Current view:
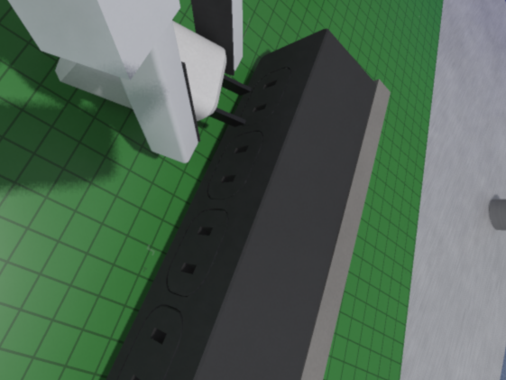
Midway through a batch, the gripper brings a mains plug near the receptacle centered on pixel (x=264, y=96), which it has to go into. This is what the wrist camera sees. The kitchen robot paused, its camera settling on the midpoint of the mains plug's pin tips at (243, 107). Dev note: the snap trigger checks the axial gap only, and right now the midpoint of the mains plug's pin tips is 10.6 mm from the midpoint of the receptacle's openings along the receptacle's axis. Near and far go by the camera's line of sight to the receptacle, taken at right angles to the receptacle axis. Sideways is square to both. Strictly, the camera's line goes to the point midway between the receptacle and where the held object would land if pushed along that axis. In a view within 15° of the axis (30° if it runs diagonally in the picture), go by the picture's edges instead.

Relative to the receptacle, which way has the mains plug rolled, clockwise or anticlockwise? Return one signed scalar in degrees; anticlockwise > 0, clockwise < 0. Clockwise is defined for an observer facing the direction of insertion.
0.0

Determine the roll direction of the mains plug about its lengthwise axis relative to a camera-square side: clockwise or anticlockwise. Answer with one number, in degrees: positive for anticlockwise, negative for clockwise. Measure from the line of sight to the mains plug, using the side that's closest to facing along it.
+26.4

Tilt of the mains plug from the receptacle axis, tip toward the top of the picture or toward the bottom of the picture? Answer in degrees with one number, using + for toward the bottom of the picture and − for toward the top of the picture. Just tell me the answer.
-13.9

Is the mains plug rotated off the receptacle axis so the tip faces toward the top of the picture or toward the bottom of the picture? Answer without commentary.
up

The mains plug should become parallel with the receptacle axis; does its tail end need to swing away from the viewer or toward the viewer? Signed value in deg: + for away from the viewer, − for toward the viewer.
+7.9

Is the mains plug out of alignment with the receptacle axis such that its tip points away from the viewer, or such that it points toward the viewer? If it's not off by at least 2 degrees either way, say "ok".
away

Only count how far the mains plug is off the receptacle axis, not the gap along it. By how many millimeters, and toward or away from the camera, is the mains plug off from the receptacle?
15.4 mm toward the camera.

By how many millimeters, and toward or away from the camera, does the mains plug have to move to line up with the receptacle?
15.4 mm away from the camera.

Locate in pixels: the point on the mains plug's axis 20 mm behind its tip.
(198, 86)

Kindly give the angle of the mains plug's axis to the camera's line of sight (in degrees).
58.9 degrees

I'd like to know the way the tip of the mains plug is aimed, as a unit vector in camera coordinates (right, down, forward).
[0.78, 0.35, 0.51]

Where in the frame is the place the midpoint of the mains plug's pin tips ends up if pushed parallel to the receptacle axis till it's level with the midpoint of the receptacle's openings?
(263, 124)

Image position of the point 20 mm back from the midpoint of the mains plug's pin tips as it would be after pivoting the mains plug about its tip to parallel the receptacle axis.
(204, 73)

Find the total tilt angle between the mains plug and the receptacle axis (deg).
15.9 degrees
